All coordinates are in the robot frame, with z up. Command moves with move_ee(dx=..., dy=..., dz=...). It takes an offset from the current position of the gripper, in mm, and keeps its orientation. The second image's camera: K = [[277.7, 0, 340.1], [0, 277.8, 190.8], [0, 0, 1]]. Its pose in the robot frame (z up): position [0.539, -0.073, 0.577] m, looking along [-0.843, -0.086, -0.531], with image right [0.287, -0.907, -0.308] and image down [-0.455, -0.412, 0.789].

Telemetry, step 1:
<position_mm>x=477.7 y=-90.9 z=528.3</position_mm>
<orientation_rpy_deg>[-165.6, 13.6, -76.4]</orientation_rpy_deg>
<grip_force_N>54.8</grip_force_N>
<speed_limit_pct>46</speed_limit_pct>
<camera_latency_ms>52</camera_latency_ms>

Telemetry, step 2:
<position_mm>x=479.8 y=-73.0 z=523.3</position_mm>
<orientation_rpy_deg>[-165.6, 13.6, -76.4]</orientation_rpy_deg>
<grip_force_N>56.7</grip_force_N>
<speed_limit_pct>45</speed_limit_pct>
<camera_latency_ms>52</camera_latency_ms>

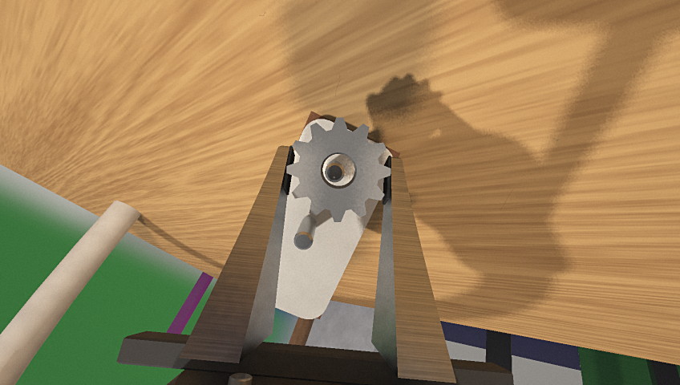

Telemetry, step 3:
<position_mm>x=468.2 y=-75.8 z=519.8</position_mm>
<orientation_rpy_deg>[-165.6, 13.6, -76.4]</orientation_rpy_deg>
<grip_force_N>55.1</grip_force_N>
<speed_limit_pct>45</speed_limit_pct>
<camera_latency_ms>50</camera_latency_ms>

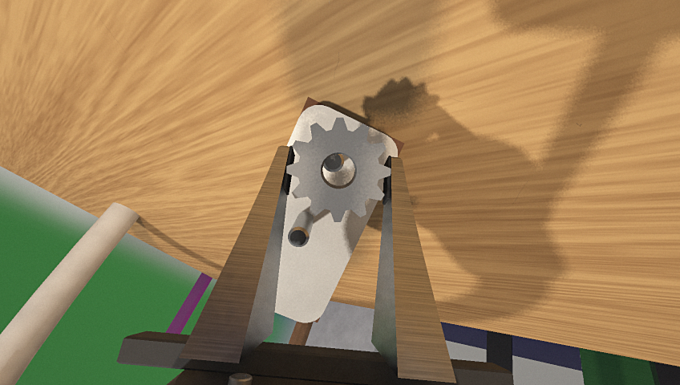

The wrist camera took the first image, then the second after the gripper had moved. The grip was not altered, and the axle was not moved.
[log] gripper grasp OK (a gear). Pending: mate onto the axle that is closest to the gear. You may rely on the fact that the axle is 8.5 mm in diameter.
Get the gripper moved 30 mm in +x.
move_ee(dx=30.0, dy=0.0, dz=0.0)
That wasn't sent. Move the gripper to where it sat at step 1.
move_ee(dx=9.5, dy=-15.1, dz=8.5)
